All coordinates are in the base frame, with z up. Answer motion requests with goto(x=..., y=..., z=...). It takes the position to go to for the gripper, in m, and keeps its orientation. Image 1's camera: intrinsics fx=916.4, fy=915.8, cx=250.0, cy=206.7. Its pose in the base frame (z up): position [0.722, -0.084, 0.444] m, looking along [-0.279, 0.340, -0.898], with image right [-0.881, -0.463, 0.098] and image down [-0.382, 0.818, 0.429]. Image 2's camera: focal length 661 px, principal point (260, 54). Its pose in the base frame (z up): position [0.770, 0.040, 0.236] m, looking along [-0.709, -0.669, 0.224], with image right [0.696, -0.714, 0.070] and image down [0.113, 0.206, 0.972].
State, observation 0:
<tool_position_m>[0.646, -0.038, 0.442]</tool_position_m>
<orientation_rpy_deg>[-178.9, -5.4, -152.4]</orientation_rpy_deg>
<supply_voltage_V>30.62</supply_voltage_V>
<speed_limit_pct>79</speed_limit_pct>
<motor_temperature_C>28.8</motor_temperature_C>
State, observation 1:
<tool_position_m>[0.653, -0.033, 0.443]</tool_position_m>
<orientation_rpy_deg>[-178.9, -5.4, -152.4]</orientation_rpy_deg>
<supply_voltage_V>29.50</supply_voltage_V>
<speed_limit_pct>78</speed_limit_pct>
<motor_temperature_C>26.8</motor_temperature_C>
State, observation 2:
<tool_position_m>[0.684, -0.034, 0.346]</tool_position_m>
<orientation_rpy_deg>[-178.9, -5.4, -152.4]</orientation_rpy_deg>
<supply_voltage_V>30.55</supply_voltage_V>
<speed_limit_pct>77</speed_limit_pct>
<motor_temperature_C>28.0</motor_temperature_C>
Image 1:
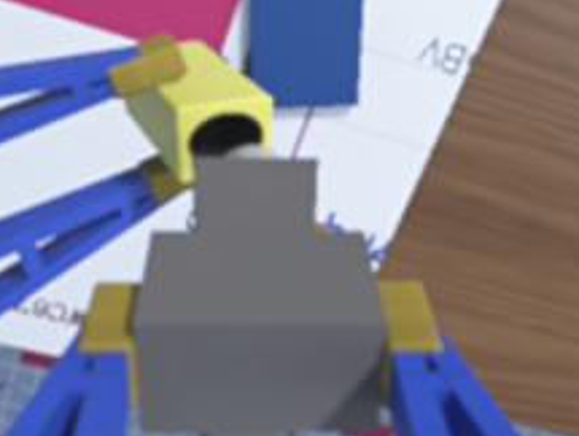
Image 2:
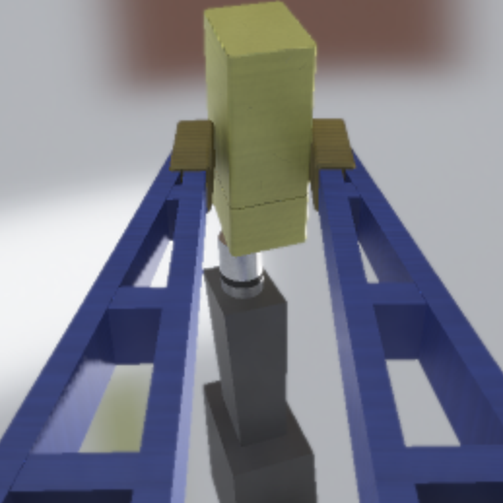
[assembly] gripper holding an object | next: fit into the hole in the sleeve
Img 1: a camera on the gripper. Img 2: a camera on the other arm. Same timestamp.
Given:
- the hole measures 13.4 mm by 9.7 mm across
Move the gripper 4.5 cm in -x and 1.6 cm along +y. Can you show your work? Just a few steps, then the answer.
Now at [0.684, -0.034, 0.346]
Move by [-0.045, 0.016, 0.000]
x: 0.684 - 0.045 = 0.639
y: -0.034 + 0.016 = -0.018
z: 0.346 + 0.000 = 0.346
Answer: goto(x=0.639, y=-0.018, z=0.346)

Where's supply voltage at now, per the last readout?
30.55 V

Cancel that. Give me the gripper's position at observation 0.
[0.646, -0.038, 0.442]
